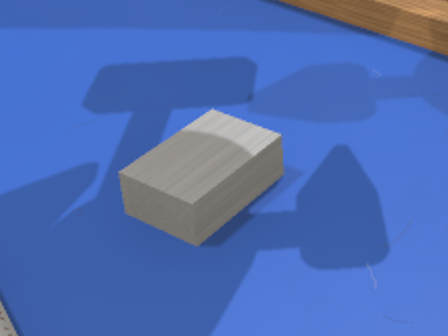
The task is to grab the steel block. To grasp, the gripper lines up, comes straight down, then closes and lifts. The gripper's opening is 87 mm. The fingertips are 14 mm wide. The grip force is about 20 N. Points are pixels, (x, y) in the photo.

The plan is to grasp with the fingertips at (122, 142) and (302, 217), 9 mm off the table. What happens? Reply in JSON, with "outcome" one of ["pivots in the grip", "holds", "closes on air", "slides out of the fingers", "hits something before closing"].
{"outcome": "holds"}
